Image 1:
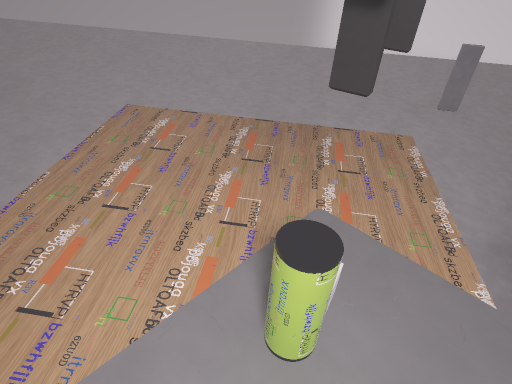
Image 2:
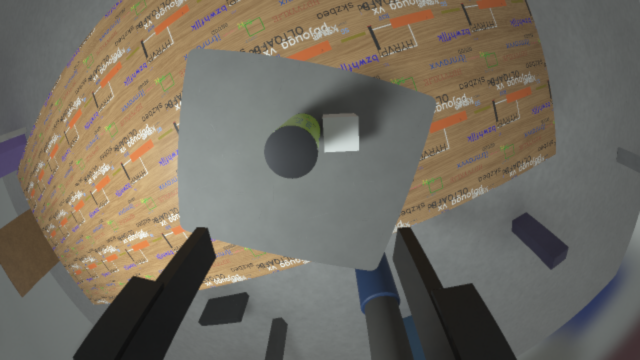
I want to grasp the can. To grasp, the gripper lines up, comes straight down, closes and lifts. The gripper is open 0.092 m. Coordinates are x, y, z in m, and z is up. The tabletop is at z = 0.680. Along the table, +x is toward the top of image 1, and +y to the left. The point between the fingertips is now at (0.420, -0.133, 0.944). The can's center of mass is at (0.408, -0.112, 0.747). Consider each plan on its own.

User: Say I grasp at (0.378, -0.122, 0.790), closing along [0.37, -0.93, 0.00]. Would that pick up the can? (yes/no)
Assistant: no

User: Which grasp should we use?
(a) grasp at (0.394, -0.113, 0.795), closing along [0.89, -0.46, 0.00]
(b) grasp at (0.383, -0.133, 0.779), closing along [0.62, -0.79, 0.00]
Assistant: (a)

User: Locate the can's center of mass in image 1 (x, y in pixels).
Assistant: (298, 295)

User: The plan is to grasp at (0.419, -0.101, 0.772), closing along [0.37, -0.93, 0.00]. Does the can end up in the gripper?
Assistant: Yes.

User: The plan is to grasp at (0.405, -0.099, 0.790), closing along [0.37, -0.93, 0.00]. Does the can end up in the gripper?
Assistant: Yes

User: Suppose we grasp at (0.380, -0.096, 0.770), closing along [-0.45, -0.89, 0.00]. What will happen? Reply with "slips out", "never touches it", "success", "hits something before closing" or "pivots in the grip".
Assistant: slips out

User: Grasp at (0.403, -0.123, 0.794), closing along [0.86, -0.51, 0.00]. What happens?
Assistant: It's held firmly, and lifts cleanly.

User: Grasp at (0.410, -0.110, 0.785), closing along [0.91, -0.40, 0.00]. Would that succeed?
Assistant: Yes.

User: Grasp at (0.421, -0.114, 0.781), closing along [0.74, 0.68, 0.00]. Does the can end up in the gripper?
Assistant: Yes.

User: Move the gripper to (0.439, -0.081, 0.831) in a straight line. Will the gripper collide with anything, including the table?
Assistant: No.
